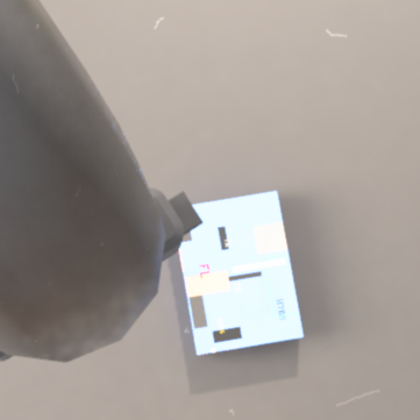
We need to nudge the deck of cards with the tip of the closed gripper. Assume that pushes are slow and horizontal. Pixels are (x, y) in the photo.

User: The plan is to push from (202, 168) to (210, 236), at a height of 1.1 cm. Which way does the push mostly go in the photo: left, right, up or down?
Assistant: down

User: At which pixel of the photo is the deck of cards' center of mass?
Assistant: (236, 273)

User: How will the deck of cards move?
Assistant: It slides, and turns counterclockwise by about 10° (seen from above).
